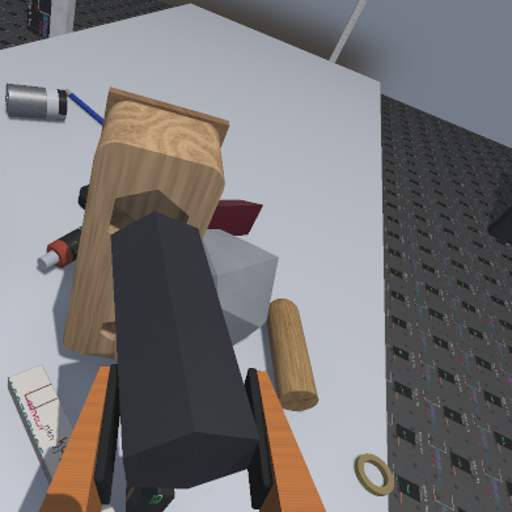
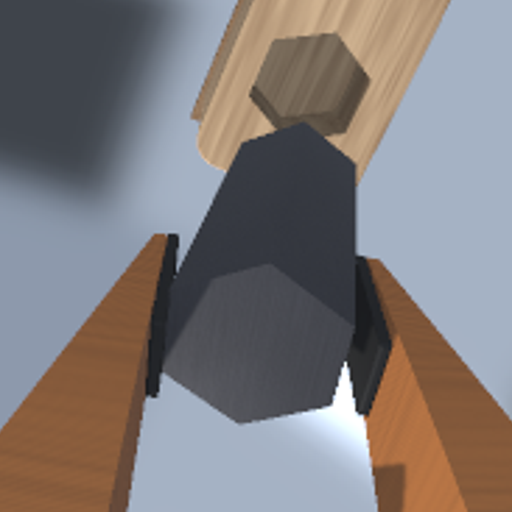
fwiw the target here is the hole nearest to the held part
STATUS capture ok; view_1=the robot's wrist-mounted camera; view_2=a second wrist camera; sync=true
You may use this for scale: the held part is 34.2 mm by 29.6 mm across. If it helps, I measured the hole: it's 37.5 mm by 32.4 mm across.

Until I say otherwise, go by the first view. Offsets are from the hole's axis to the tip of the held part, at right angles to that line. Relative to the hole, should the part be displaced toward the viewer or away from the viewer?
Away from the viewer
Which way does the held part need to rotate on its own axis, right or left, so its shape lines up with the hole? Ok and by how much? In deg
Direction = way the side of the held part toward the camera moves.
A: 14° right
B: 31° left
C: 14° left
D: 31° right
A
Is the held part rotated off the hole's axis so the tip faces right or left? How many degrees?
10° left
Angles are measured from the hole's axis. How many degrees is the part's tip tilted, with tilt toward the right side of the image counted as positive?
-10°
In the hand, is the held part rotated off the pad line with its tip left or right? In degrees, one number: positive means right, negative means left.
-9
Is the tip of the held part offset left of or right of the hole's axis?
Right
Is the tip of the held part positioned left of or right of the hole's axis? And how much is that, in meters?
0.0038 m right
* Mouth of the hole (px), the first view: (147, 224)
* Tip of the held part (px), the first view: (155, 250)
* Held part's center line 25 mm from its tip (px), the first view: (164, 304)
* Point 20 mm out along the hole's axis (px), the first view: (144, 254)
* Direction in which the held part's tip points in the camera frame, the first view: [-0.14, -0.69, 0.71]
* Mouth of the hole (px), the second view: (310, 88)
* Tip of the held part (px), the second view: (293, 183)
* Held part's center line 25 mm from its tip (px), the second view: (283, 225)
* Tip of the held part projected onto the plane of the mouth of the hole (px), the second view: (285, 134)
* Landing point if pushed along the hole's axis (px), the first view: (159, 194)
